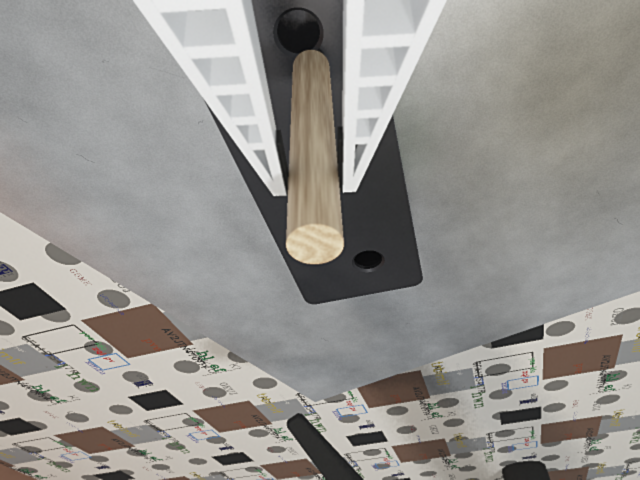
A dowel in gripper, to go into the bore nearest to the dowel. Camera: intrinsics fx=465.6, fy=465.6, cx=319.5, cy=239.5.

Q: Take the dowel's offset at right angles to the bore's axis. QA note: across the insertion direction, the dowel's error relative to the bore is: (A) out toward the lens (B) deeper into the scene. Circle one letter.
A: B
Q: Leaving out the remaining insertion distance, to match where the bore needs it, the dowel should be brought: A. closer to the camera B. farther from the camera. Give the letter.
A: A
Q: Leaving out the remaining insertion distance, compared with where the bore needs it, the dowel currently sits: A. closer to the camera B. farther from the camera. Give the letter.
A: B
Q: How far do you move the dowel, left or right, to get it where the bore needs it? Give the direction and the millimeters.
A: 4.8 mm left
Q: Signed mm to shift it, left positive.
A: 4.8 mm
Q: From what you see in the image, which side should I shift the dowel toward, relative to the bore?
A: The left
